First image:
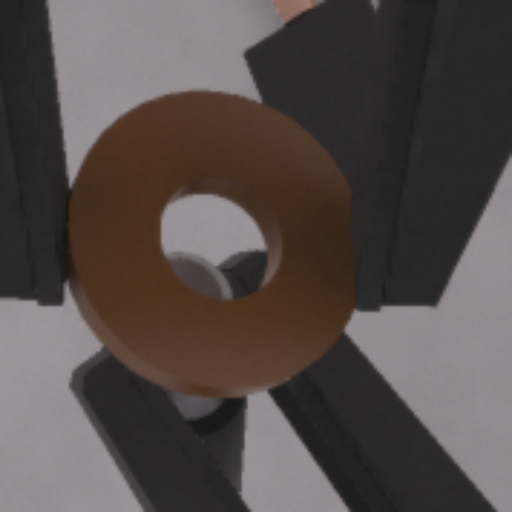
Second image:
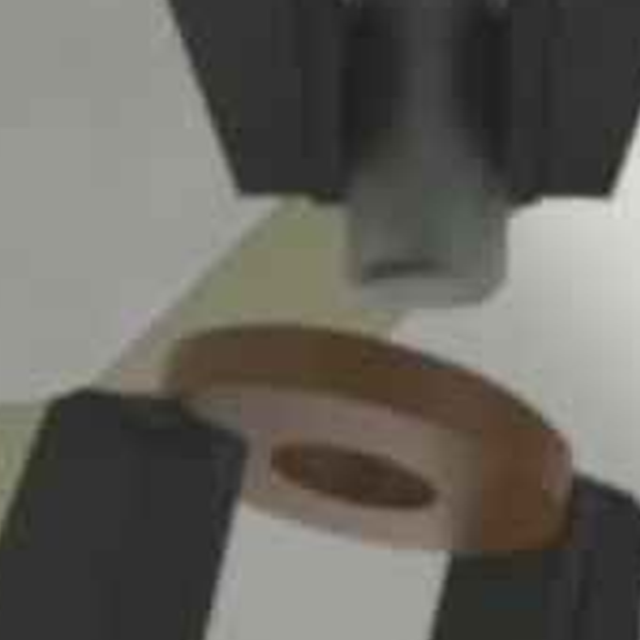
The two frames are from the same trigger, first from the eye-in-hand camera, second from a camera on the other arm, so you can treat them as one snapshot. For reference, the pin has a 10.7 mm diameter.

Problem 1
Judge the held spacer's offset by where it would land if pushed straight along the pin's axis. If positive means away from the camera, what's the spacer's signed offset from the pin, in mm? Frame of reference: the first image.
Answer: +1.8 mm
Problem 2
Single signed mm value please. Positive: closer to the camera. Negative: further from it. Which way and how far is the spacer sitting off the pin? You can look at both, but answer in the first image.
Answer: -1.8
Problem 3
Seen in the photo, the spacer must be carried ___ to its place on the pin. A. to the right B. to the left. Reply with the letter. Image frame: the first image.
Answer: B
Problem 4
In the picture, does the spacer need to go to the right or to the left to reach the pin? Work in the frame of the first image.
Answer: It needs to go to the left.
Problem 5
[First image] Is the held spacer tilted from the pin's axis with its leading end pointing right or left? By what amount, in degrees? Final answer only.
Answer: left, 16.5°
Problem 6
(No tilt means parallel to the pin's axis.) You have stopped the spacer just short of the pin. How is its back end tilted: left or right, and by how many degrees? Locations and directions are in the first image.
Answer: Right, 16.5°
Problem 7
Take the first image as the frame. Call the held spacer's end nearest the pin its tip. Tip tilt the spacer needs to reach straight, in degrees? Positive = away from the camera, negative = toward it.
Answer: -1.5°
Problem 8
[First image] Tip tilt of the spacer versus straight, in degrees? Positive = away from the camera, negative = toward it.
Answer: +1.5°
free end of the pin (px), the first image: [177, 301]
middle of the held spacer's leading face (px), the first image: [208, 253]
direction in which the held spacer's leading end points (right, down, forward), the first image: [-0.32, 0.12, 0.94]
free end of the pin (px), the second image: [426, 294]
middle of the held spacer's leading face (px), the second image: [369, 417]
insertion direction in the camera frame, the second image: [0.00, -0.99, 0.13]
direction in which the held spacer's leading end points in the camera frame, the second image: [0.21, -0.93, 0.31]
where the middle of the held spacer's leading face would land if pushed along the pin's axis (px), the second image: [369, 293]
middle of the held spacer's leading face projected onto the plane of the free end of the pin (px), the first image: [209, 281]
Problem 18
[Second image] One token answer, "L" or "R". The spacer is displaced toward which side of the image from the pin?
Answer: L
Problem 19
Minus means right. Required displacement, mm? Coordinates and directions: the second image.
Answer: -3.7 mm
